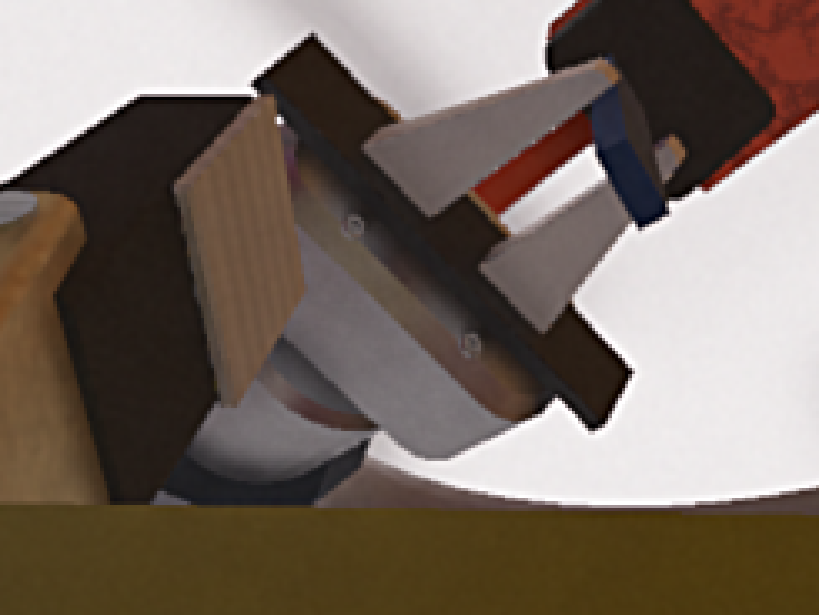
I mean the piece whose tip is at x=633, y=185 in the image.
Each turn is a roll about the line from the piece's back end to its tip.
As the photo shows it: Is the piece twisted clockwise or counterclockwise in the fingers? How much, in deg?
12° clockwise
